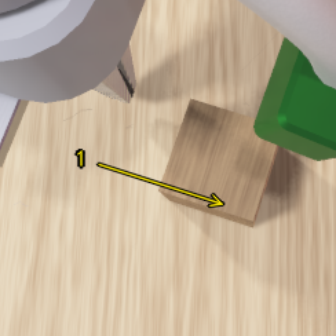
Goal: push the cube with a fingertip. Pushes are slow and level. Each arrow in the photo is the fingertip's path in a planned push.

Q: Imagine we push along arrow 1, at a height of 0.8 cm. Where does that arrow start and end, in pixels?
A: From (98, 164) to (221, 203)

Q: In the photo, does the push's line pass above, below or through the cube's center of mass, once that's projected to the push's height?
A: Below it

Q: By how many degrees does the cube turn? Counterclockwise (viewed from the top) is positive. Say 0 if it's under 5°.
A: 37
